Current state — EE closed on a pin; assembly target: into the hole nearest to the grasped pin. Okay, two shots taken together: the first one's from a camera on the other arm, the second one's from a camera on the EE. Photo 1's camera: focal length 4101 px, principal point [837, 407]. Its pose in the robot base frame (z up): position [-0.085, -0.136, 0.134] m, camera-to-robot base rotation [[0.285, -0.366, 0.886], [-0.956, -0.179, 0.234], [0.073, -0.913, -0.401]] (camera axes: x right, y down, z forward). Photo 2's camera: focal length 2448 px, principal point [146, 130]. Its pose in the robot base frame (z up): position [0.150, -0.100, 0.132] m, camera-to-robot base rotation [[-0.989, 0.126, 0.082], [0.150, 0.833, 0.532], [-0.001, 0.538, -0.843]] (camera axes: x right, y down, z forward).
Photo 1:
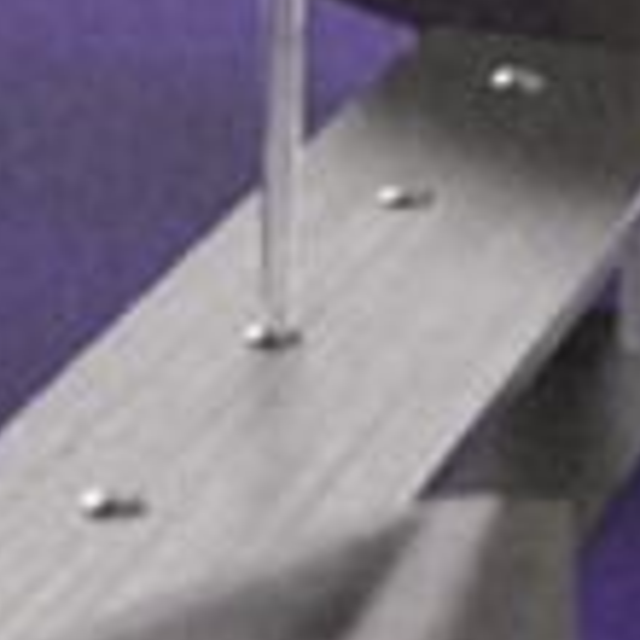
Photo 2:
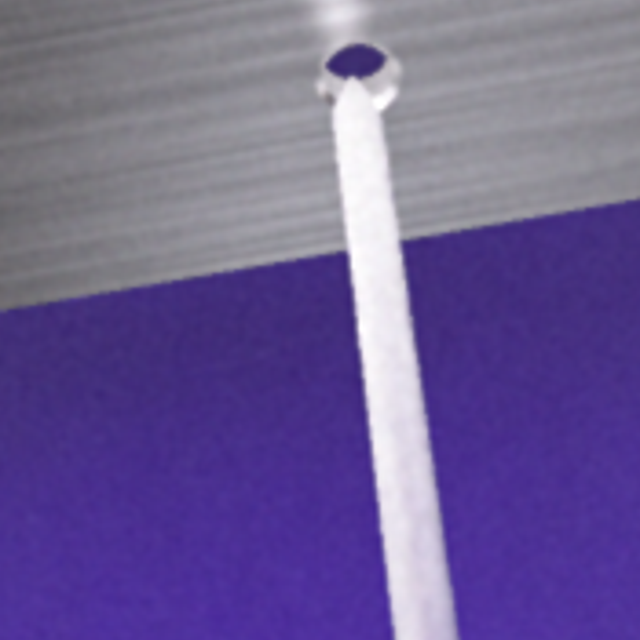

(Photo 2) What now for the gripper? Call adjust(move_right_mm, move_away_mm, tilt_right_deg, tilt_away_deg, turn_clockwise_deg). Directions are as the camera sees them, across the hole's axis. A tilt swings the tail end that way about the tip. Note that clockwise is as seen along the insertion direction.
adjust(0.3, 0.1, 0, 0, 0)
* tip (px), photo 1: [277, 335]
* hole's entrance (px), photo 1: [273, 338]
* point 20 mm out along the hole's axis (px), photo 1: [279, 55]
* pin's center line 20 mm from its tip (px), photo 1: [282, 52]
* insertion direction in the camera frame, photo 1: [-0.07, 0.91, 0.40]
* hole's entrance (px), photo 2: [358, 78]
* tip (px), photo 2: [352, 78]
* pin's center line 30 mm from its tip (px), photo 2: [403, 461]
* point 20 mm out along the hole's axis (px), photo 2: [391, 312]
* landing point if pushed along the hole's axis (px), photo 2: [352, 77]
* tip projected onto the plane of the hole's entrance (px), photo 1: [277, 337]
